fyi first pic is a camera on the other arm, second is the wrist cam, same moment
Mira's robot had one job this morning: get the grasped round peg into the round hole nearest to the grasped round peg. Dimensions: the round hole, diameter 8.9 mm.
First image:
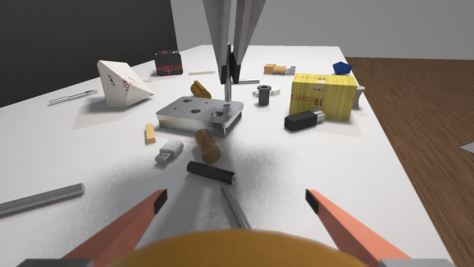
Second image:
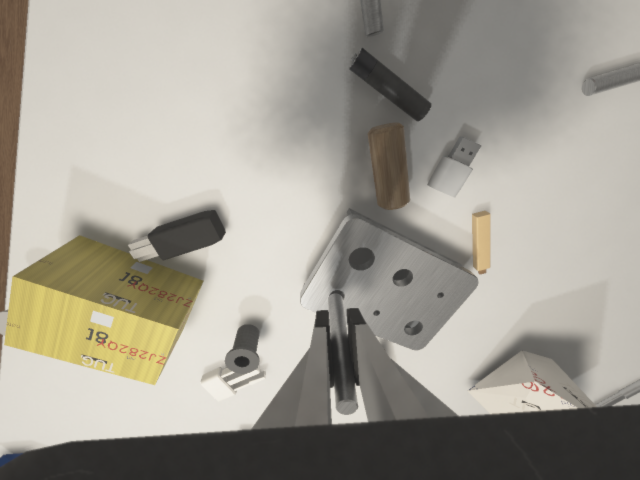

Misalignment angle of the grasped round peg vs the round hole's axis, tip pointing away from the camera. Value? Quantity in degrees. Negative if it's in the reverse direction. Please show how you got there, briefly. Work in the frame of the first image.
If it were straight, the grasped round peg would be seen about 69° from end-on
It's seen about 70° from end-on
Its rear end leans 70 - 69 = 1° away from the camera, so its tip points toward the camera
Answer: -1

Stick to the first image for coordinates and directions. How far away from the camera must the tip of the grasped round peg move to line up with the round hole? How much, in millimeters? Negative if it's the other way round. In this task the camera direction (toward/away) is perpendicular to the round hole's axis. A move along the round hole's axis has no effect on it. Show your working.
The first image: tip at (228, 100), round hole at (226, 105)
The second image: tip at (335, 299), round hole at (336, 296)
Let g be the gap along the axis, d the offset away from the first image's camera, and s the offset to the right in the first image
s ≈ 2.2 mm
In the first image it looks 5.1 mm out along the axis: 0.93 g + 0.37 d = 5.1
In the second image it looks 1.1 mm out along the axis: 0.6 g + 0.77 d - 0.21 s = 1.1
Solving: g = 6.8 mm, d = -3.3 mm
Answer: 3.3

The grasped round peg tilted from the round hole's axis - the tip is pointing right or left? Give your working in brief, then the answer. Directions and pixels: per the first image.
Tip at (228, 100)
50 mm back along its center line: (227, 59)
If it were straight, that would be at (225, 59)
The difference has a component of 1.7 px right
At about 0.87 px/mm, that's 1.7 / 0.87 = 2.0 mm
Its rear end leans asin(2.0 / 50) = 2° that way, so its tip points left
Answer: Left
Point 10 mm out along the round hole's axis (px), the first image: (226, 97)
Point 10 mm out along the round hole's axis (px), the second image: (338, 307)
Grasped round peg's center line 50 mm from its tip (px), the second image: (343, 370)
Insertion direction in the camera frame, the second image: [-0.06, -0.43, 0.90]
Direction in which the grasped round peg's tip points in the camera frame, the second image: [-0.02, -0.44, 0.90]
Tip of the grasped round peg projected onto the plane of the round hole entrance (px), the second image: (333, 292)
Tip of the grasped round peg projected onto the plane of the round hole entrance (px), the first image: (228, 105)
